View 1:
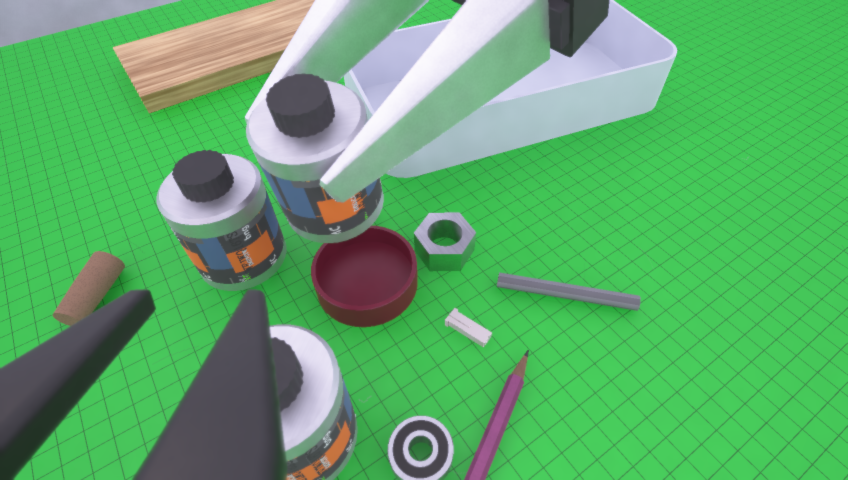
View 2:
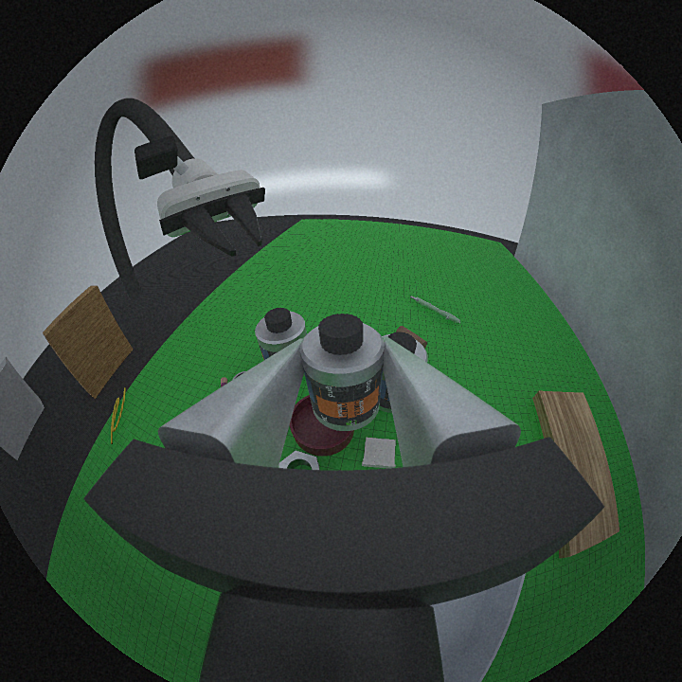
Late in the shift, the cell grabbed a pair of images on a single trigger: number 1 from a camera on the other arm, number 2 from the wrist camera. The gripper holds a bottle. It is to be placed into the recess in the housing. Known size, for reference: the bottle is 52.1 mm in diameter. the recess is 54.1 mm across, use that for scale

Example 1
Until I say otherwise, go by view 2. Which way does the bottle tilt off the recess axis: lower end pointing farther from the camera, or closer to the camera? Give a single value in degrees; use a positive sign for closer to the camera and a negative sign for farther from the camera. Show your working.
Lower end at [346, 404]
50 mm back along its center line: [342, 355]
If it were straight, that would be at [345, 361]
The difference has a component of 6.2 px farther from the camera
At about 1.16 px/mm, that's 6.2 / 1.16 = 5.3 mm
Its rear end leans asin(5.3 / 50) = 6° that way, so its lower end points closer to the camera
Answer: 6
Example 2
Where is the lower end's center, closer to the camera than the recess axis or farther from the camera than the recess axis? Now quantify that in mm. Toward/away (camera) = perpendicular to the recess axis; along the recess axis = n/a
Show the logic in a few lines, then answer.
View 2: lower end at [346, 404], recess at [321, 418]
View 1: lower end at [335, 204], recess at [364, 264]
Let g be the gap along the axis, d the offset away from view 2's camera, and s the offset to the right in view 2
s ≈ 21.5 mm
In view 2 it looks 7.7 mm out along the axis: 0.49 g + 0.87 d - 0.09 s = 7.7
In view 1 it looks 34.3 mm out along the axis: 0.61 g - 0.5 d + 0.62 s = 34.3
Solving: g = 29.7 mm, d = -5.7 mm
Answer: 5.7 mm closer
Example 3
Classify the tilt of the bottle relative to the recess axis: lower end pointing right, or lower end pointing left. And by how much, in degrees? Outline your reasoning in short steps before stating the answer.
Lower end at [346, 404]
50 mm back along its center line: [342, 355]
If it were straight, that would be at [345, 361]
The difference has a component of 2.0 px left
At about 1.58 px/mm, that's 2.0 / 1.58 = 1.3 mm
Its rear end leans asin(1.3 / 50) = 1° that way, so its lower end points right
Answer: 1° right
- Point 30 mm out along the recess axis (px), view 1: [357, 229]
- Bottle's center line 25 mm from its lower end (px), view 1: [324, 173]
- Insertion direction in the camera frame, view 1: [0.00, 0.64, 0.77]
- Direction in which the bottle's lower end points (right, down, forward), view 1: [0.05, 0.56, 0.83]
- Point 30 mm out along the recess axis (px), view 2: [318, 400]
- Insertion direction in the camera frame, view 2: [0.00, 0.74, 0.67]
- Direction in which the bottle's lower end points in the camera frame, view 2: [0.04, 0.80, 0.60]
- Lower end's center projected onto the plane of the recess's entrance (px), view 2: [346, 422]
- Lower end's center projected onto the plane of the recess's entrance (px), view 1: [343, 240]
